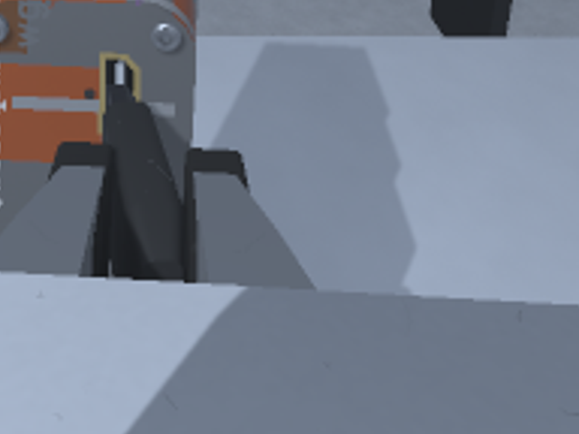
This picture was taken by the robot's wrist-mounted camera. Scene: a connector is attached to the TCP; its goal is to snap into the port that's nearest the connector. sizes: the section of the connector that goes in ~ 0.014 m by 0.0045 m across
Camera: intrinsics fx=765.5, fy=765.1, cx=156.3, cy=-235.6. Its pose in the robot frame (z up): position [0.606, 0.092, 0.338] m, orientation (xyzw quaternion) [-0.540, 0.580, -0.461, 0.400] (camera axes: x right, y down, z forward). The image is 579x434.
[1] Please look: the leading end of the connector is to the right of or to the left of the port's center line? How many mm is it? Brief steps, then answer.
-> Tip at (120, 125), port at (119, 94)
Gap along the axis ≈ 9.4 mm
Pushed straight in, it lands at (124, 88)
Its miss has a component of 3.9 px to the right
Scale that way ≈ 5.64 px/mm
Offset = 3.9 / 5.64 = 0.7 mm
So: right, 0.7 mm
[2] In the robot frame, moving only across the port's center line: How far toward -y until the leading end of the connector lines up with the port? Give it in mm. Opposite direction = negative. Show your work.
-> Move to the right ≈ -0.7 mm, along [-0.12, -0.99, -0.07]
Move away from the viewer ≈ 1.4 mm, along [0.01, 0.07, -1.00]
y: -0.7 × -0.99 + 1.4 × 0.07 = 0.8 mm
So: -0.8
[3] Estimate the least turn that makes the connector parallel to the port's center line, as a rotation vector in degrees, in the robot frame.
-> [-2, -15, -10]
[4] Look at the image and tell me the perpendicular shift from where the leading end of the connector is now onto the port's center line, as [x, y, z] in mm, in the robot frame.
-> [0.1, 0.8, -1.4]
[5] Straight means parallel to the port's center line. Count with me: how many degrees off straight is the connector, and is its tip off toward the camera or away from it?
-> 16 degrees, away from the camera.
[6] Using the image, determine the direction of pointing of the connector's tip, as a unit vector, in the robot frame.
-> [0.96, 0.05, -0.26]
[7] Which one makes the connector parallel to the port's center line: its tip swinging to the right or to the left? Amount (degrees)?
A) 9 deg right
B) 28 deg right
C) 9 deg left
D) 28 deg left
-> A
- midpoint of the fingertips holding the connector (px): (146, 215)
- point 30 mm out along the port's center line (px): (103, 238)
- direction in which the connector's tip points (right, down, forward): [-0.15, 0.01, 0.99]
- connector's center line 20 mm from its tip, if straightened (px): (109, 227)
